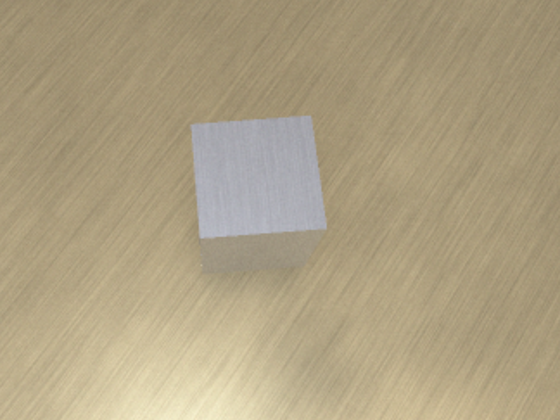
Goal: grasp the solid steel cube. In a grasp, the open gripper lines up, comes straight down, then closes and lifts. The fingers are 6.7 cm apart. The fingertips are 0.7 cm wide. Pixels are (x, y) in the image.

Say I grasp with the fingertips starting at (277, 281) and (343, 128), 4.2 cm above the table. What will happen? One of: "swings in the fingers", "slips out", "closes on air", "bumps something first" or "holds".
slips out
